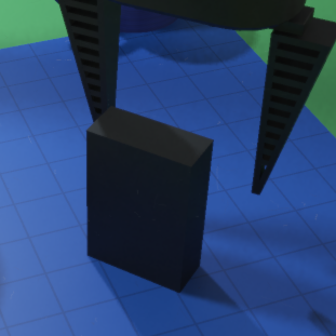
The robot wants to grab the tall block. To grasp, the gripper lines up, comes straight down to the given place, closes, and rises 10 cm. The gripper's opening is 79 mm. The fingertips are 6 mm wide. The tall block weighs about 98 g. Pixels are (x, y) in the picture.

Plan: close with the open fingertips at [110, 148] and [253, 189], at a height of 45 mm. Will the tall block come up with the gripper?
No.
